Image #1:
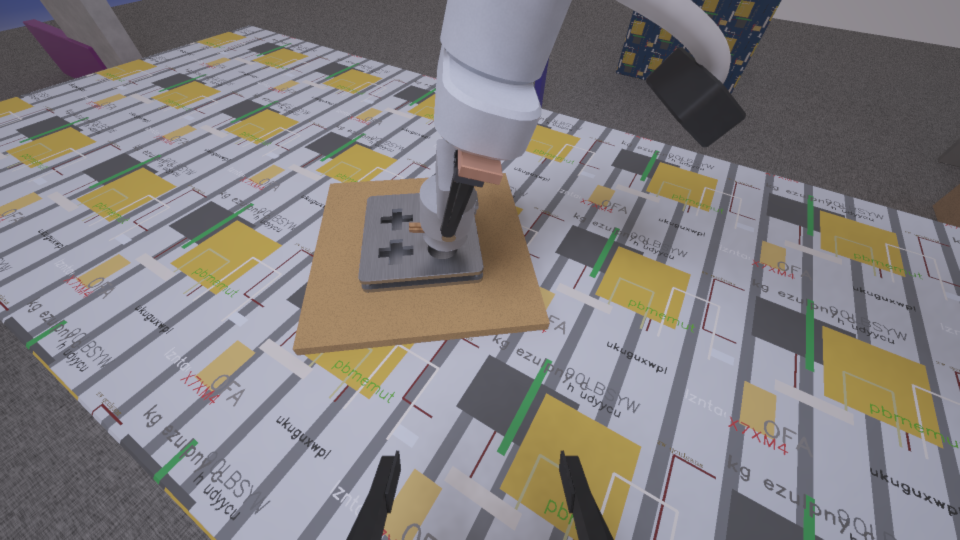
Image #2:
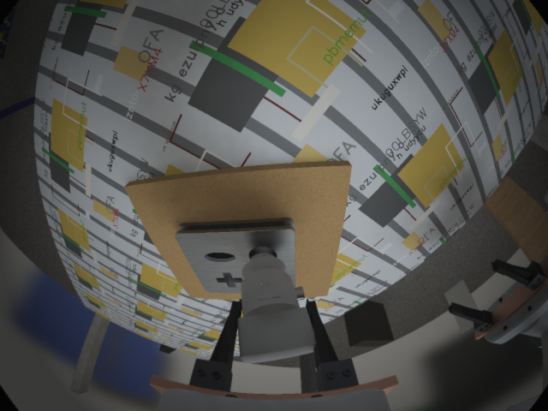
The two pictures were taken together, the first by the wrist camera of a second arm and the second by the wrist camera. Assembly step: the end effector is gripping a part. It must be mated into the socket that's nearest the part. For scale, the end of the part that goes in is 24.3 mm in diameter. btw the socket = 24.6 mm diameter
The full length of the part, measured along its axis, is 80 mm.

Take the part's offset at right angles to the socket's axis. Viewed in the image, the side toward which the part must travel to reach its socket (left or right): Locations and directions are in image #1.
Left
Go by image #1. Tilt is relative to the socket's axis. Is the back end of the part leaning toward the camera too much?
Yes
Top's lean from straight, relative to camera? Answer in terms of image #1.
10° toward the camera.
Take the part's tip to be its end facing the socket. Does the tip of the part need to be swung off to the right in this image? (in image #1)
Yes.
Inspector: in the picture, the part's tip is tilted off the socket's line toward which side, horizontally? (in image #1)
Left
